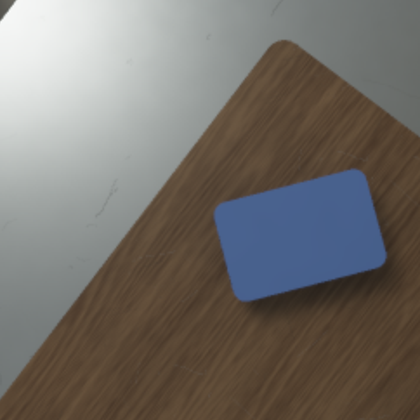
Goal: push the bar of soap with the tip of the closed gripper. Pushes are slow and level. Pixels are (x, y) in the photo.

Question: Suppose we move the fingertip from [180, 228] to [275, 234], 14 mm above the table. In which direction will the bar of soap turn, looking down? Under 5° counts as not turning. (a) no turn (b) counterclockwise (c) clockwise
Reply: a
